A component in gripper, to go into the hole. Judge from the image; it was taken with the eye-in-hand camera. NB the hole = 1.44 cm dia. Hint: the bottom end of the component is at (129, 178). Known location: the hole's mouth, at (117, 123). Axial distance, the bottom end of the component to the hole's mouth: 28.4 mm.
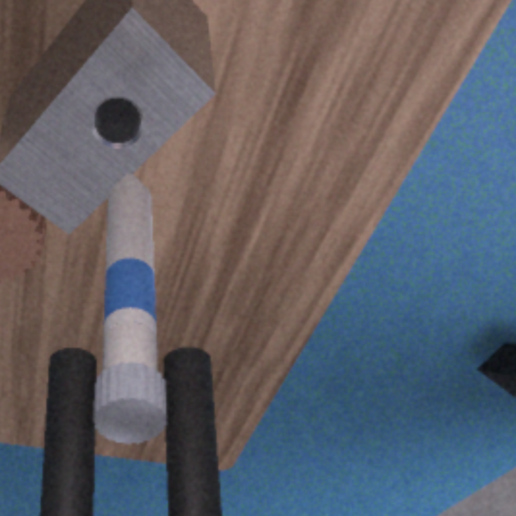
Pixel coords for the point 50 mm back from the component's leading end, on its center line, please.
(130, 296)
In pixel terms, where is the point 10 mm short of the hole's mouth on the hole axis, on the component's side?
(116, 141)
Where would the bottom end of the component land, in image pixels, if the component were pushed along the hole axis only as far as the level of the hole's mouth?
(131, 123)
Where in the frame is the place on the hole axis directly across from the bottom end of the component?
(114, 177)
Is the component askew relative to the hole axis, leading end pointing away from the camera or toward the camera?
away
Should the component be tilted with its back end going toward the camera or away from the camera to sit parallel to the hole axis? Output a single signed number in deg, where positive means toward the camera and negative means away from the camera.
-2
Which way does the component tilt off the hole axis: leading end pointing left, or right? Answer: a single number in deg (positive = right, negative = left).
-1
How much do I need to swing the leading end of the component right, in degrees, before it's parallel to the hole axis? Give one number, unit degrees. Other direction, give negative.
+1
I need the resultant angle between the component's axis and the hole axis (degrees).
2 degrees
